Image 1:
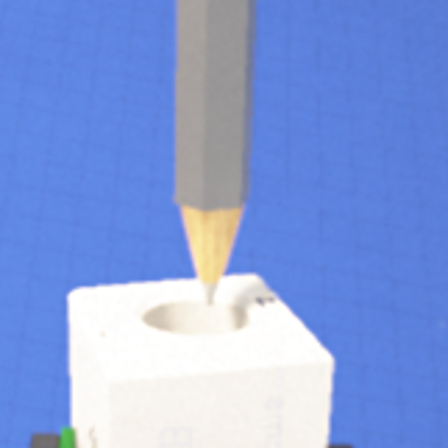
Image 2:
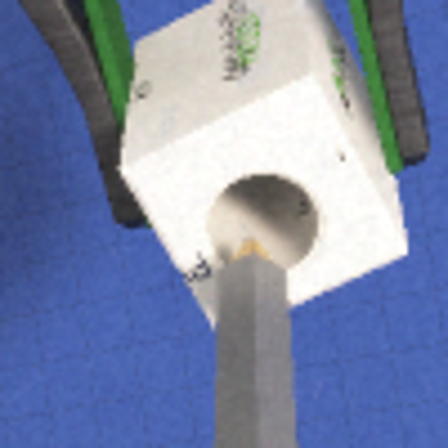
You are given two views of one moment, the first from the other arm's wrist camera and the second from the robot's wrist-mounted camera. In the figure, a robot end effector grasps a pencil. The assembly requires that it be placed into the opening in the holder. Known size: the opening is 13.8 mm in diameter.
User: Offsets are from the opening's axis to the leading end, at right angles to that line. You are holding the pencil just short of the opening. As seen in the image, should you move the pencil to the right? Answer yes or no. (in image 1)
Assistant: No
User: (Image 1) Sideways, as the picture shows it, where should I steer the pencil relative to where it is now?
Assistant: Further left
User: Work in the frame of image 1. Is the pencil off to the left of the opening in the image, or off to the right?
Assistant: It's off to the right.
